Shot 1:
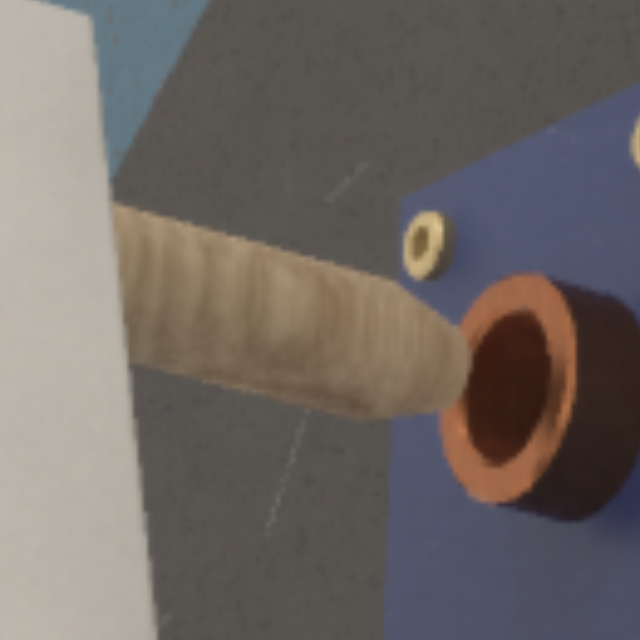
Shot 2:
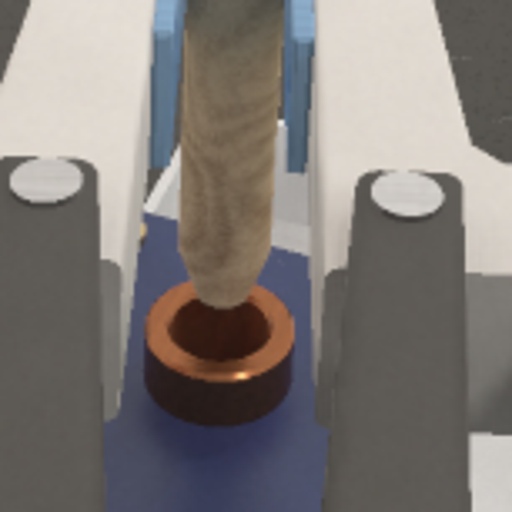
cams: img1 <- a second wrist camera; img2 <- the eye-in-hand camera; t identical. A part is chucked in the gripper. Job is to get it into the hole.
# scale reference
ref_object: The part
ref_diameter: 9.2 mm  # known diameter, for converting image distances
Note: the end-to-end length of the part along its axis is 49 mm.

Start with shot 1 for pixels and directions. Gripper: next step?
It's lined up and straight, so push it straight in.
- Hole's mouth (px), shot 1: (501, 384)
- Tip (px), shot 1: (446, 369)
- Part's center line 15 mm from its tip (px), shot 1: (245, 315)
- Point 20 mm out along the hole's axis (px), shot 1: (235, 313)
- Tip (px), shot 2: (222, 289)
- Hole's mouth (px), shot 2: (220, 323)
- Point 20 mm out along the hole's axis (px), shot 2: (227, 158)
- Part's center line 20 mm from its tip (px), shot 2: (229, 121)
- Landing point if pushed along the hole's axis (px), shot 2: (221, 323)
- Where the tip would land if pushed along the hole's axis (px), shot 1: (502, 384)
